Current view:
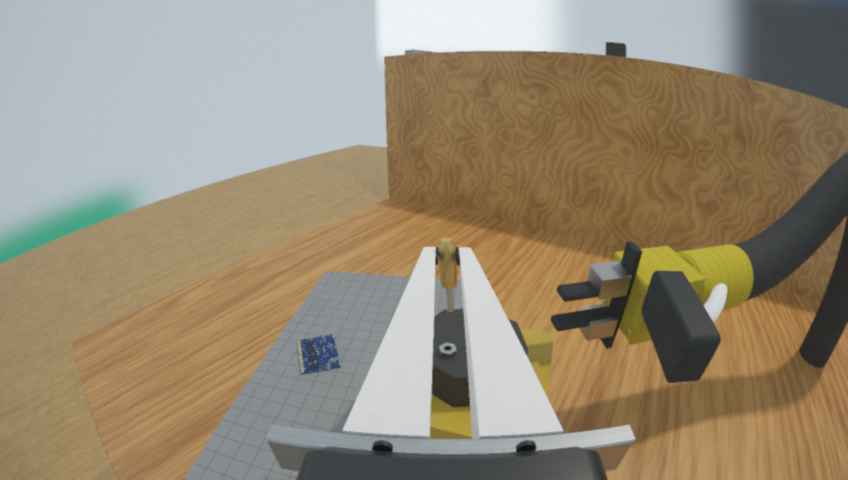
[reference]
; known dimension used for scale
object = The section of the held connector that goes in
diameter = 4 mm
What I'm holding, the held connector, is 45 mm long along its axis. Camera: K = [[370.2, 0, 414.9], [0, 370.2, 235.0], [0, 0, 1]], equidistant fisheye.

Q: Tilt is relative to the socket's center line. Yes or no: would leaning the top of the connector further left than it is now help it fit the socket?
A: no
